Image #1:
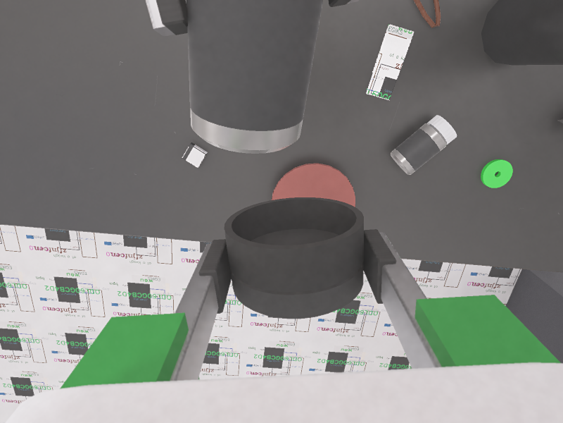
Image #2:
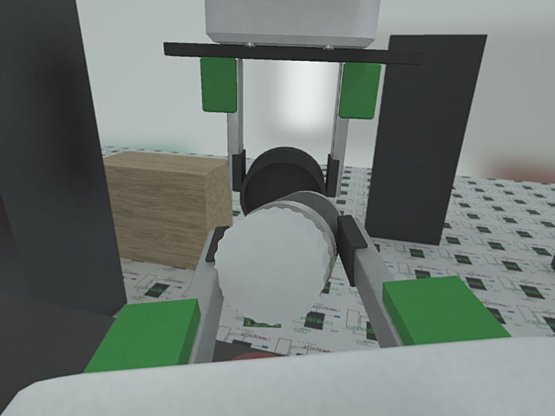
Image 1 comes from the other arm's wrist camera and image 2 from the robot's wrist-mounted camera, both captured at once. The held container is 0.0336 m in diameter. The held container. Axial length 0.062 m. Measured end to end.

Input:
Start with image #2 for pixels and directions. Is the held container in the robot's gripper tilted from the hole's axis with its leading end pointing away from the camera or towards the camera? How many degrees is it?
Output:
15.9° away

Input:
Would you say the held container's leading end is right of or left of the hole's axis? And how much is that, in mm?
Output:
13 mm right

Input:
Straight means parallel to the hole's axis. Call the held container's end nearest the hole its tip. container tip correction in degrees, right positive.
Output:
-11.7
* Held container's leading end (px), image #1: x=246, y=132
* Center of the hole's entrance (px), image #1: x=293, y=218
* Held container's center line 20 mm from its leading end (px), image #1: x=251, y=64
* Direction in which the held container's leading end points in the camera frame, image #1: [-0.12, 0.81, 0.58]
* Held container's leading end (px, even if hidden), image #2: x=306, y=227
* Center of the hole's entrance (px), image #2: x=282, y=200
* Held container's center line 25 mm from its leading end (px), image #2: x=295, y=239
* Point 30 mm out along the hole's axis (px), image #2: x=278, y=226
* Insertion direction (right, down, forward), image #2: [0.08, -0.42, 0.91]
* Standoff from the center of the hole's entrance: 30 mm
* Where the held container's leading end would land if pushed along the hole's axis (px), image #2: x=306, y=200
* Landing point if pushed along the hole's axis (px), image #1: x=256, y=221

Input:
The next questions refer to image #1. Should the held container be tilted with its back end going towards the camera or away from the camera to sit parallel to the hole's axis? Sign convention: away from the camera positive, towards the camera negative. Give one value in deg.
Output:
16.7

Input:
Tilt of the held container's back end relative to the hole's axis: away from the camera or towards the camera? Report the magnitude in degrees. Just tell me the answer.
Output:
16.7° towards

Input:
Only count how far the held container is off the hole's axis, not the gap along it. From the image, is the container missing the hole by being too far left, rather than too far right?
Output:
Yes
